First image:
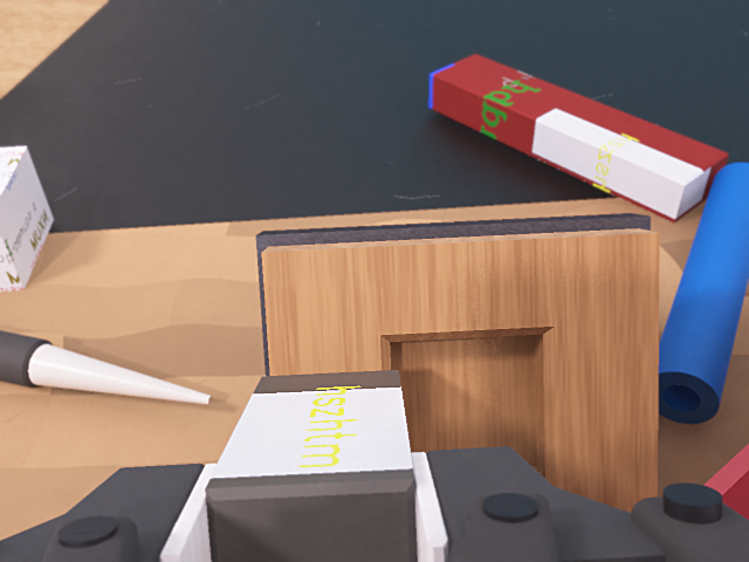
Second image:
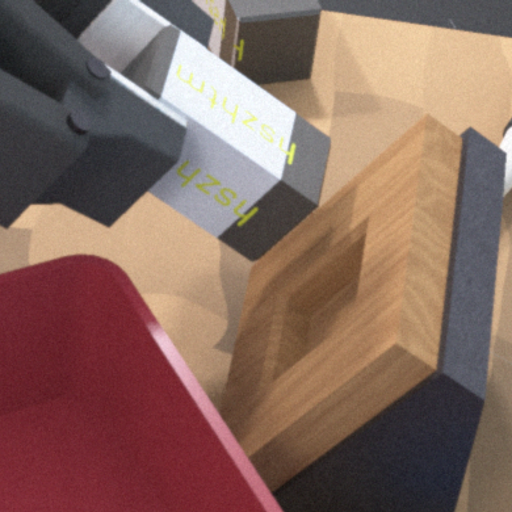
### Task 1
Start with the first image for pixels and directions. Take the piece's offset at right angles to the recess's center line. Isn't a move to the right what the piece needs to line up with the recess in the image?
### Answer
Yes
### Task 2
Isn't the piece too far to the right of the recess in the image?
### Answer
No
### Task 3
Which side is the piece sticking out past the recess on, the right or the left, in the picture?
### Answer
left
